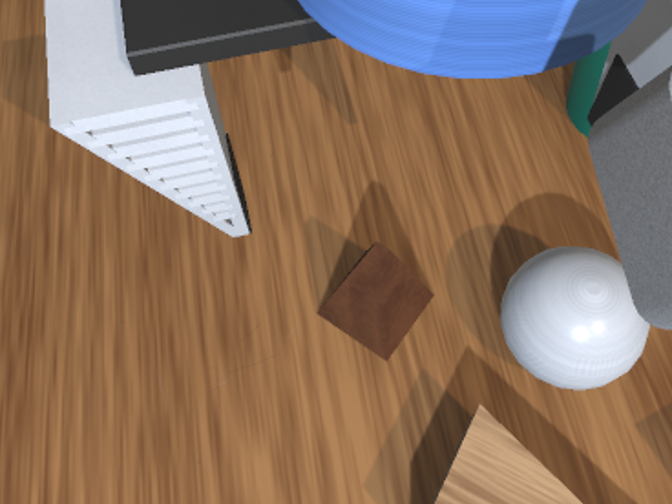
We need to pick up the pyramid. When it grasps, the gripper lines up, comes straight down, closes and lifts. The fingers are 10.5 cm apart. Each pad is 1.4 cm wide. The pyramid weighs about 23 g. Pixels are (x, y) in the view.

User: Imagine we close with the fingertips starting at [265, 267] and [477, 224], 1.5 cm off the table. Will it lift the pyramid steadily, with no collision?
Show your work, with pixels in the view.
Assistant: Way in: clear.
The fingers overlap it by 1.2 cm from their tips.
They meet a corner or a slope.
That's too steep for friction to hold.
Answer: No.
